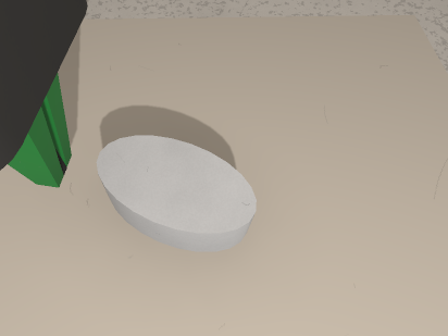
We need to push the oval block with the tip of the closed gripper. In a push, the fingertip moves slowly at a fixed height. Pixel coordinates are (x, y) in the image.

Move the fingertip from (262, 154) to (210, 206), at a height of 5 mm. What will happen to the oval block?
It slides, and turns clockwise by about 25° (seen from above).
